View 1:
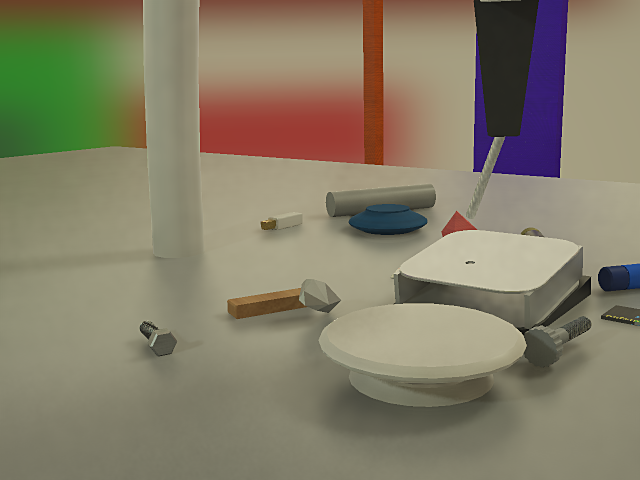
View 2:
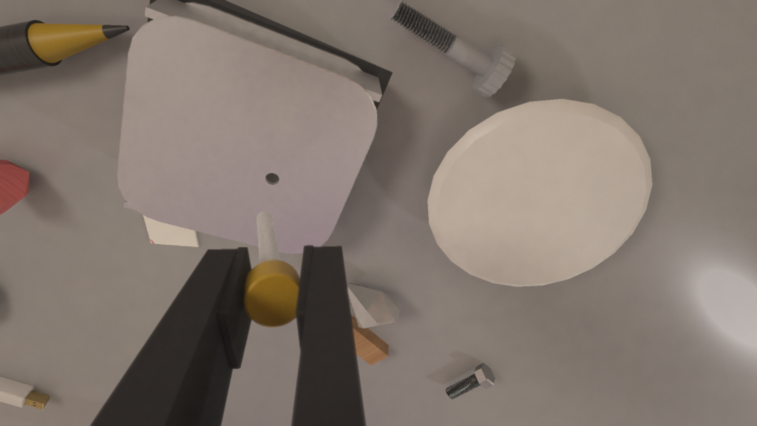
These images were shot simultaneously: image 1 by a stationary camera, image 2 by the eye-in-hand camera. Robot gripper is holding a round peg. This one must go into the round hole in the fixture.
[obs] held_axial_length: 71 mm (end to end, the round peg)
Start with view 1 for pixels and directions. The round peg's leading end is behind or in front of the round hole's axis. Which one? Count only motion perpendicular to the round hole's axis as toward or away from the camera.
In front
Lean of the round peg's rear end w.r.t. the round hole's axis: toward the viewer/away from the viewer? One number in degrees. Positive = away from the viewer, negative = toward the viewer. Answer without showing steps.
-14
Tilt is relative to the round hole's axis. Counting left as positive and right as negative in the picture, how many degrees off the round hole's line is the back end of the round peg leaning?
-19°
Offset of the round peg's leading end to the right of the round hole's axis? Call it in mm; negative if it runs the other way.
1
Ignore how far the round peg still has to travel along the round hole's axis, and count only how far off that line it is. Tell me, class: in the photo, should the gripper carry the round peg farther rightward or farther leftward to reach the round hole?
It should carry it farther leftward.
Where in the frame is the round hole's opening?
(470, 262)
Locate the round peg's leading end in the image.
(470, 216)
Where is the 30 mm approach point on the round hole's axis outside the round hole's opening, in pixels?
(468, 214)
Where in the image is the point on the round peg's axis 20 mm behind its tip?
(480, 187)
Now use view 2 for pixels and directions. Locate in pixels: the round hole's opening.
(272, 178)
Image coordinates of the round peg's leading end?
(264, 218)
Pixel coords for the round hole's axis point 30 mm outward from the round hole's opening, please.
(262, 222)
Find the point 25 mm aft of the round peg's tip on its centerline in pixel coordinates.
(266, 238)
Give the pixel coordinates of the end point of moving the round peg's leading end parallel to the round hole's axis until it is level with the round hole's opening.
(273, 176)
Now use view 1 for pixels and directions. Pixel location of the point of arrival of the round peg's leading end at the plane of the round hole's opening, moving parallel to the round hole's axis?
(471, 263)
